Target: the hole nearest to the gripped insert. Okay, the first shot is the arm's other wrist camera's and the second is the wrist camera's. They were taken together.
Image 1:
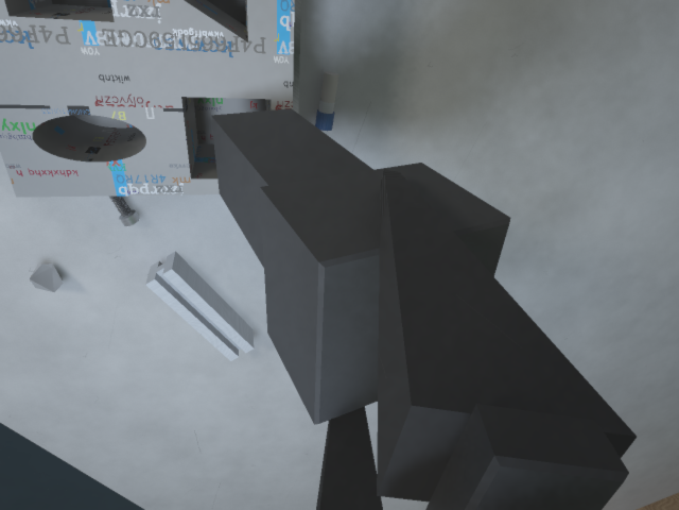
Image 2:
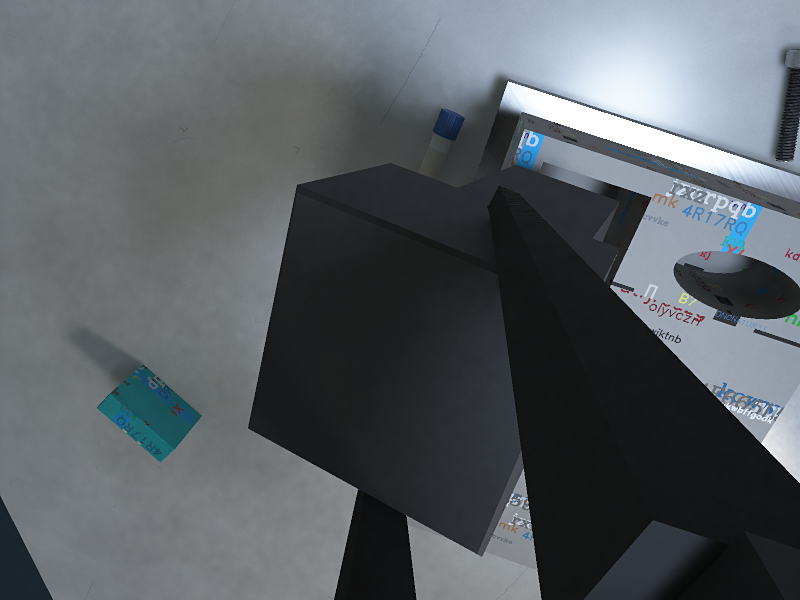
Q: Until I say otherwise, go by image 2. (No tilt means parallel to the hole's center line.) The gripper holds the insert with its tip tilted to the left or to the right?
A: The tip is tilted to the right.
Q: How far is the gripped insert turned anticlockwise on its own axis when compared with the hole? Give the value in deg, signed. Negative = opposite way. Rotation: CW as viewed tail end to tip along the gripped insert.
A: 1
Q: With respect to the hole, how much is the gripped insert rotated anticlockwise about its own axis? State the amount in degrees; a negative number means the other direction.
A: 1
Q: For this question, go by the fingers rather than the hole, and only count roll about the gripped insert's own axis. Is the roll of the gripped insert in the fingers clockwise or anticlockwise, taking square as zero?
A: Anticlockwise
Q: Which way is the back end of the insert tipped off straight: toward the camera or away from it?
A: The back end is tipped toward the camera.
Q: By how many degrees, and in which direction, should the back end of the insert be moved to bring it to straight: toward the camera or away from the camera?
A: 9°, away from the camera
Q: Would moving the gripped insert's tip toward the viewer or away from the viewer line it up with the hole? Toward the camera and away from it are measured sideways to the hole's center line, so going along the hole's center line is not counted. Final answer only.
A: Away
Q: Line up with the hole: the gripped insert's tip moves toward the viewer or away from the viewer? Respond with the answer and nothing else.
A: Away
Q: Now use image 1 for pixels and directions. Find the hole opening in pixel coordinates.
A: [229, 140]
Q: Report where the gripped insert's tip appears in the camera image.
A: [254, 151]
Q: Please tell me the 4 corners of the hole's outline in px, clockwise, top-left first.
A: [181, 96], [271, 99], [271, 178], [190, 179]
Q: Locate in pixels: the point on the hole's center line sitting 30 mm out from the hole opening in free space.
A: [228, 162]
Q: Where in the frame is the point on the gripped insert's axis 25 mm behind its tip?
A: [271, 170]
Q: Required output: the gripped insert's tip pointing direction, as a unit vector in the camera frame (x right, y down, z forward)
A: [-0.44, -0.51, 0.74]
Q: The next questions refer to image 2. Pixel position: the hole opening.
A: [575, 231]
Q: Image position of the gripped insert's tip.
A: [547, 232]
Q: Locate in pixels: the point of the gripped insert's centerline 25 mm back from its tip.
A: [531, 247]
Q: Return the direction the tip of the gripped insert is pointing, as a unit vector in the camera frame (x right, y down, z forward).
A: [0.41, -0.28, 0.87]
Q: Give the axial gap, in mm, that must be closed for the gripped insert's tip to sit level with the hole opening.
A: 16.0 mm
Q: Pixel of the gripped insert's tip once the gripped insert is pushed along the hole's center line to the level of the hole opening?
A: [545, 221]
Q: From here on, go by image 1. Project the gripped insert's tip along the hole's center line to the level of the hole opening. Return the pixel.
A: [253, 140]
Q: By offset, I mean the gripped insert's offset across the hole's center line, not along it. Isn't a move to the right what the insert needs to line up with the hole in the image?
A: No
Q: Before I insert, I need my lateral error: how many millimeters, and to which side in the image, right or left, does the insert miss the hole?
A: 12.4 mm, right
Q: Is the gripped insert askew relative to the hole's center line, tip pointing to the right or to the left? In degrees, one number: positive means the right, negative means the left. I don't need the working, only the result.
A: -16
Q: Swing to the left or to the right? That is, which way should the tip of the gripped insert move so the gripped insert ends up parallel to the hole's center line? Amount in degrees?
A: 16° right
